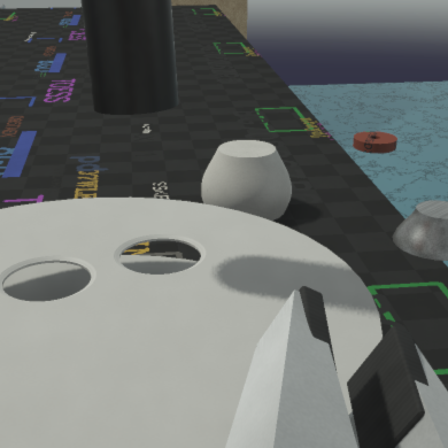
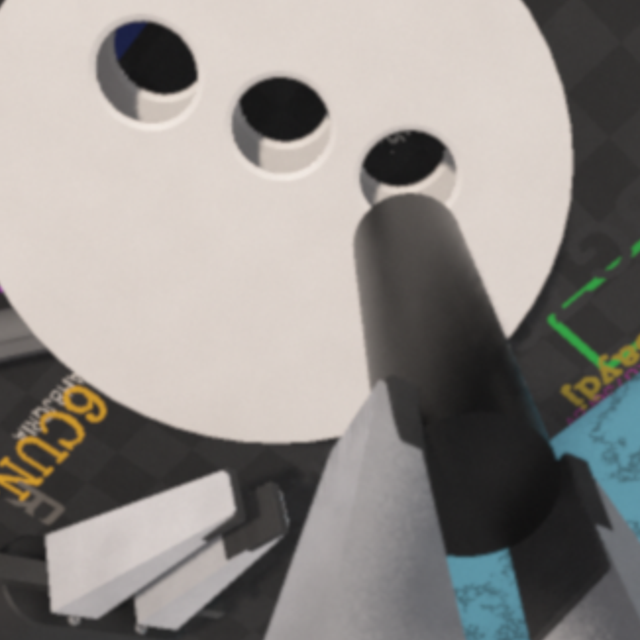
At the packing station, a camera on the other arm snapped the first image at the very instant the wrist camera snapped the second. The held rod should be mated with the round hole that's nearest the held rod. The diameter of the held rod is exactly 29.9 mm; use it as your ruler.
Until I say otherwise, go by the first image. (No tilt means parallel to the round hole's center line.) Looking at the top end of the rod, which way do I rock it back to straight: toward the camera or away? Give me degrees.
Toward the camera, 4°

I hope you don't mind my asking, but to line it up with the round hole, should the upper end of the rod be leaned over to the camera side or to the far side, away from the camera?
Camera side

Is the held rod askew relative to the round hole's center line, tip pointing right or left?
right

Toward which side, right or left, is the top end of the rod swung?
left

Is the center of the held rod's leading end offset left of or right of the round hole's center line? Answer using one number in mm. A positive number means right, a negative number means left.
-6.0

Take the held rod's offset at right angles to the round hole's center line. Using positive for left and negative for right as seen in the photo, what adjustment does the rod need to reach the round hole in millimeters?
-6.0 mm
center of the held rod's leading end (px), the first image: (136, 106)
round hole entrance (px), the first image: (160, 253)
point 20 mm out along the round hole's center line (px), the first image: (158, 205)
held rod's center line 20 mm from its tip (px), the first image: (130, 47)
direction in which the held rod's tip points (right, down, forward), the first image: [0.05, 0.92, 0.40]
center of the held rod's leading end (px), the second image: (407, 245)
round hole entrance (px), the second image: (408, 178)
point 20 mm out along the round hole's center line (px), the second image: (413, 202)
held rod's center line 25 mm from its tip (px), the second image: (416, 281)
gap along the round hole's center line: 58.5 mm
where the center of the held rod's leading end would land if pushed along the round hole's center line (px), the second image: (393, 167)
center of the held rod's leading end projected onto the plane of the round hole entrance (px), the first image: (144, 254)
